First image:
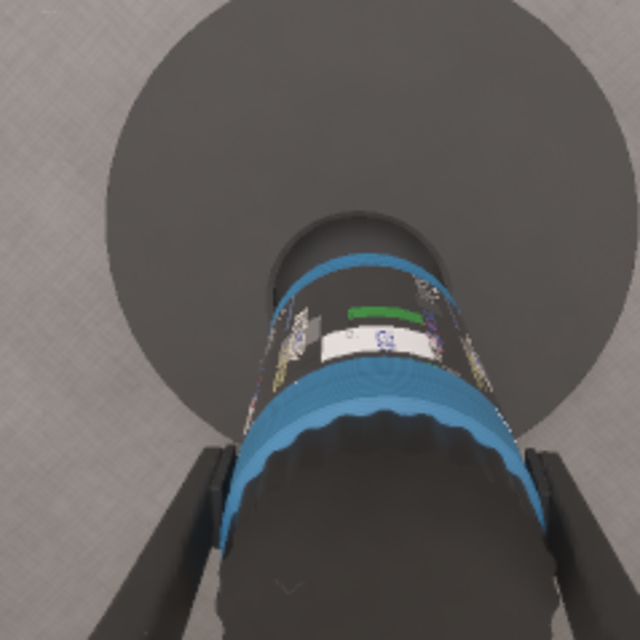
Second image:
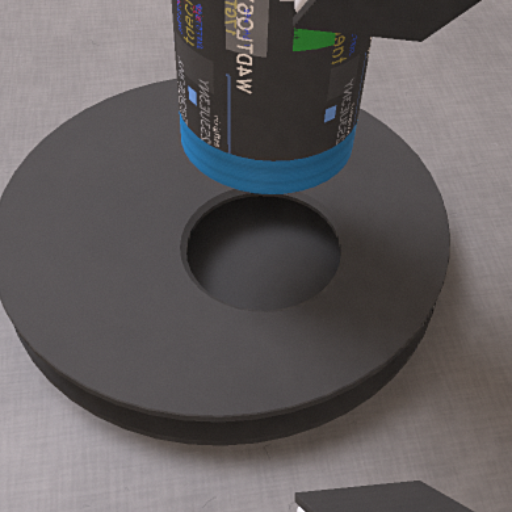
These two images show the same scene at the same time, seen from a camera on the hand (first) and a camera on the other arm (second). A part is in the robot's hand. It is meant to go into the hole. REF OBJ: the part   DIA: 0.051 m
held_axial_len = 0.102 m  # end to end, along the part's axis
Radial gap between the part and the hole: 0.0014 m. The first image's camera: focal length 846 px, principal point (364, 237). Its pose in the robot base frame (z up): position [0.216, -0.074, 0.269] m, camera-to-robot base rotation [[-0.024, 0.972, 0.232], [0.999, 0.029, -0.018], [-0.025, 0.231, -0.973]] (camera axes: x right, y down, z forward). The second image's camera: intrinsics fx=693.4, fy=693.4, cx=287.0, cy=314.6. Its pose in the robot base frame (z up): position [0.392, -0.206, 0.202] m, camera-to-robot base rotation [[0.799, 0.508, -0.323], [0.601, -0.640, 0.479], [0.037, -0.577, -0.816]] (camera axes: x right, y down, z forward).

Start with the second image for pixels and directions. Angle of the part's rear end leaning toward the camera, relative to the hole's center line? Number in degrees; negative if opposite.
-2
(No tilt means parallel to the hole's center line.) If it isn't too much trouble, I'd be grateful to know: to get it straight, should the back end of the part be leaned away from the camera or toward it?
Toward
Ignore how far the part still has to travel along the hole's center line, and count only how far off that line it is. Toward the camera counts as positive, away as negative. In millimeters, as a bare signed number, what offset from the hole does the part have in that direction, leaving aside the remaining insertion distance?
-3.7
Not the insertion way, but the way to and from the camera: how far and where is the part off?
3.7 mm too far from the camera
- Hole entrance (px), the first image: (359, 302)
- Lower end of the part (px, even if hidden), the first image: (367, 346)
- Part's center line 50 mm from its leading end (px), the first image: (374, 434)
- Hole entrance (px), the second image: (264, 244)
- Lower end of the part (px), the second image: (267, 140)
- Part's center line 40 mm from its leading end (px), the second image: (273, 12)
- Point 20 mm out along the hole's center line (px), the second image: (264, 203)
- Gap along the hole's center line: 42.7 mm
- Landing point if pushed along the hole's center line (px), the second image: (265, 236)
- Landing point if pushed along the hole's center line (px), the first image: (370, 297)
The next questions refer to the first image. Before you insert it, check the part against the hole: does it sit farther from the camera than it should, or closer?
Closer
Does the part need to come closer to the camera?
No.
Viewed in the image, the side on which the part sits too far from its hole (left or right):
Right
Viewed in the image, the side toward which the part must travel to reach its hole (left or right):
Left
